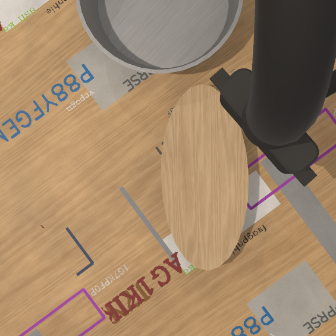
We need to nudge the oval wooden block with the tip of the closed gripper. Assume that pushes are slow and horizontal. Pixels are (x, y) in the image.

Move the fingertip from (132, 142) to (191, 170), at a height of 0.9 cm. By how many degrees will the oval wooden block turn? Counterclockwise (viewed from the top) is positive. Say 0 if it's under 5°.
0
